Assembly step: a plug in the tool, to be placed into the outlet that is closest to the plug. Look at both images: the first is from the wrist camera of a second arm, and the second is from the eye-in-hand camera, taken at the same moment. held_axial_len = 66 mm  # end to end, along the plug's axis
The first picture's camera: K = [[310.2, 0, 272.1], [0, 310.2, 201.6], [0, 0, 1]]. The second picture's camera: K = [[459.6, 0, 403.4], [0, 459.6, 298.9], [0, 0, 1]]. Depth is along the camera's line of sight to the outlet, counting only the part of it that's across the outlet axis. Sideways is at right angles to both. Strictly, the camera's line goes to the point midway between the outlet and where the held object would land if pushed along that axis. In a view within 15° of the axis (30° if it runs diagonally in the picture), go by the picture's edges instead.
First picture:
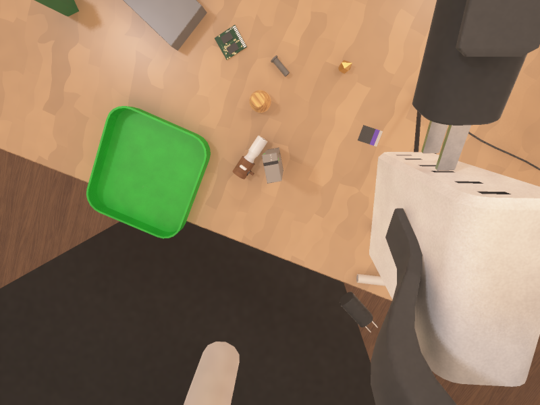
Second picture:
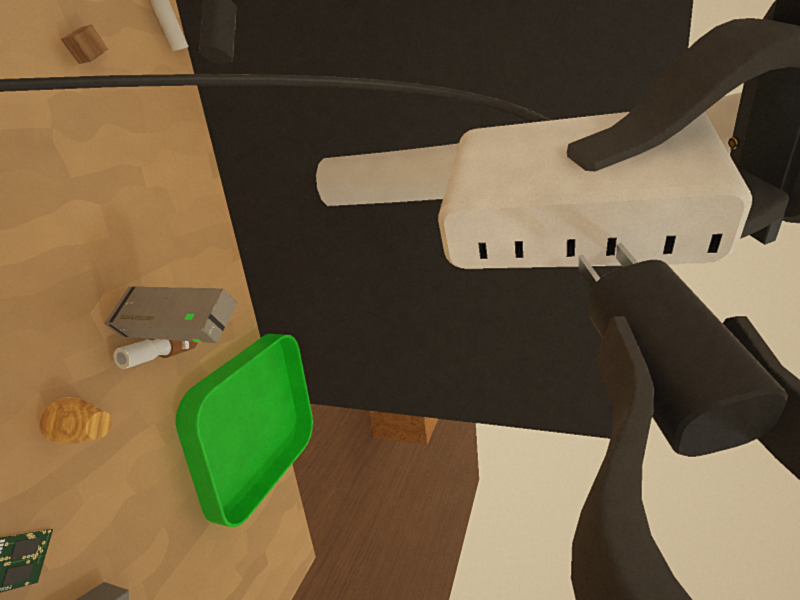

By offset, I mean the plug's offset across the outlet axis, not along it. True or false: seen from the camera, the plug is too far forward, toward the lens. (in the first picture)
True
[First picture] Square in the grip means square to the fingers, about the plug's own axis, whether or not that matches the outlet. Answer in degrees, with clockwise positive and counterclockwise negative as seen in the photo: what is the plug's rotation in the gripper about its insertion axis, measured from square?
-14°
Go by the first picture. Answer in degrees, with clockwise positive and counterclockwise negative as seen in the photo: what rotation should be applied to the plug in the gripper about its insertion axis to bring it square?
+14°
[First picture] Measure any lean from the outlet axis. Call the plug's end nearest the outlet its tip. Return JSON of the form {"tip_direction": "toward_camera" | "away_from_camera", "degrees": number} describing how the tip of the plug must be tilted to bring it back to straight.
{"tip_direction": "toward_camera", "degrees": 19}
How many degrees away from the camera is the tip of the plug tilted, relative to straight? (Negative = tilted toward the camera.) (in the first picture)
19°
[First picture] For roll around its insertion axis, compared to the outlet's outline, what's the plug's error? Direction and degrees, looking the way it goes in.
Counterclockwise 4°
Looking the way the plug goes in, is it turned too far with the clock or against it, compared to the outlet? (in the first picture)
Against it
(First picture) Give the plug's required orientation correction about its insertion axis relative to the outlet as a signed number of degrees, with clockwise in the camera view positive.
4°
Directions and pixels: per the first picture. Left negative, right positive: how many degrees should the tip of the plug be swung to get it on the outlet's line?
8°
